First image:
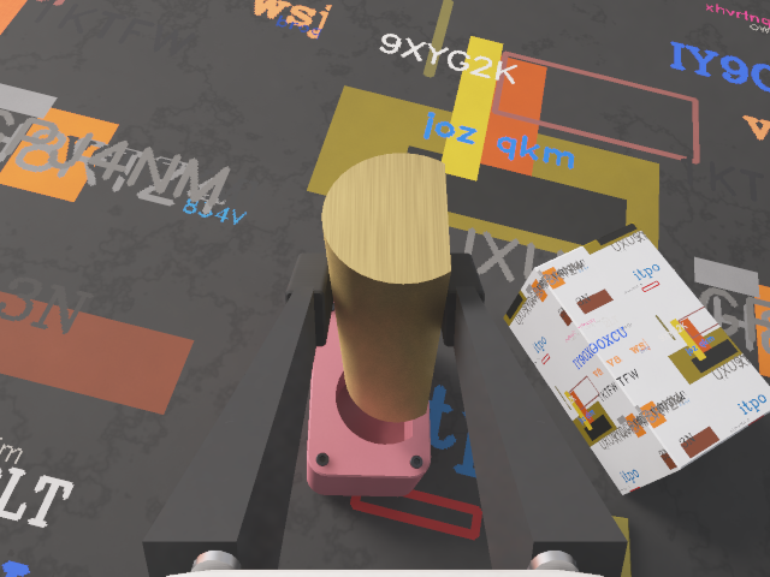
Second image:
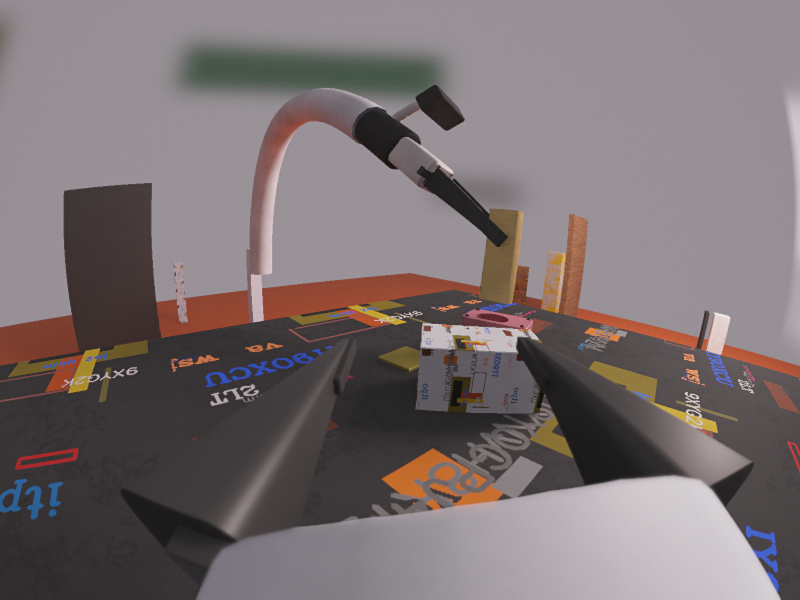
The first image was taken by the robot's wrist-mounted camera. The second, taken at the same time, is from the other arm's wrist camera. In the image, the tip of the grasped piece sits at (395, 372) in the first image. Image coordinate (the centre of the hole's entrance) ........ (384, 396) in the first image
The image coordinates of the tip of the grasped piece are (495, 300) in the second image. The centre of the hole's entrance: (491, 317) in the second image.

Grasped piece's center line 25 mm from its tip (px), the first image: (397, 342)
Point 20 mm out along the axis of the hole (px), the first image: (390, 377)
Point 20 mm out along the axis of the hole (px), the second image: (494, 299)
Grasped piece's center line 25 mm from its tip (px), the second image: (498, 276)
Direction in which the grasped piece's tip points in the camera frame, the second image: [-0.12, 0.98, 0.15]
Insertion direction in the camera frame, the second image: [-0.04, 0.97, 0.23]
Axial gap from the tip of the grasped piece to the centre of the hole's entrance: 19.2 mm
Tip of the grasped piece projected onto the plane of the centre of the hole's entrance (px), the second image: (493, 318)
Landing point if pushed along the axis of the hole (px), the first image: (389, 391)
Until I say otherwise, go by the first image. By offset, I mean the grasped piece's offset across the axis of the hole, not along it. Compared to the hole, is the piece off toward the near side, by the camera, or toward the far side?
Toward the far side, 2.4 mm.
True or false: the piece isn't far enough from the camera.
False
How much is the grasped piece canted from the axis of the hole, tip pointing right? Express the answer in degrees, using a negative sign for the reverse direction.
6
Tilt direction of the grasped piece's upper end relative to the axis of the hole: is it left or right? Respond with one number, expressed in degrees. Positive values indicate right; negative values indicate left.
-6
